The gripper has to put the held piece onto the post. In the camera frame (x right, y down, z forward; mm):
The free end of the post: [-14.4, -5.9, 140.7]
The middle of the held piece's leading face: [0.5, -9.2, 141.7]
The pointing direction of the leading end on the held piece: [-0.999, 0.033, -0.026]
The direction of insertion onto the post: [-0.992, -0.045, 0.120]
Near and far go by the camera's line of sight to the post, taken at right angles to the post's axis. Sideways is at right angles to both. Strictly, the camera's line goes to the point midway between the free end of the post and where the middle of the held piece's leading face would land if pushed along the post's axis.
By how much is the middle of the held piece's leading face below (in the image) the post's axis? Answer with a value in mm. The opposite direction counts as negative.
-3.8
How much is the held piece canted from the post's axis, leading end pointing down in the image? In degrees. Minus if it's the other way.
4
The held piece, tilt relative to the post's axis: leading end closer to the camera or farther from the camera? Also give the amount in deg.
closer, 9°
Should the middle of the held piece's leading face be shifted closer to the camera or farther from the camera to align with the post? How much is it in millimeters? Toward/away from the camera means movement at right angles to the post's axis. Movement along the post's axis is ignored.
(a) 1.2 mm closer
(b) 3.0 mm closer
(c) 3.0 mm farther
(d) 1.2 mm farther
b
